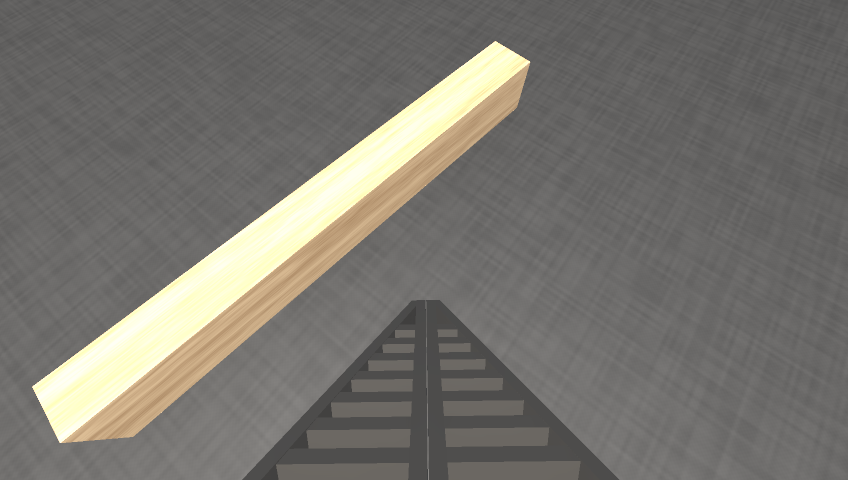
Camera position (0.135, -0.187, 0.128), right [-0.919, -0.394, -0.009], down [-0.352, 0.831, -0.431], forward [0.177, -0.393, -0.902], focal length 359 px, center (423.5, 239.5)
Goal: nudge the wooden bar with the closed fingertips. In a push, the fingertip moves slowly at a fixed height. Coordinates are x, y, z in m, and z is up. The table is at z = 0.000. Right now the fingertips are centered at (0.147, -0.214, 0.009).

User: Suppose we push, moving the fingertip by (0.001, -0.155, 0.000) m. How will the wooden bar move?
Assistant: It slides along with almost no turn.

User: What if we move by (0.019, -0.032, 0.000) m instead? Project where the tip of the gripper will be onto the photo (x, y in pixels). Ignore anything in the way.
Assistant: (413, 218)
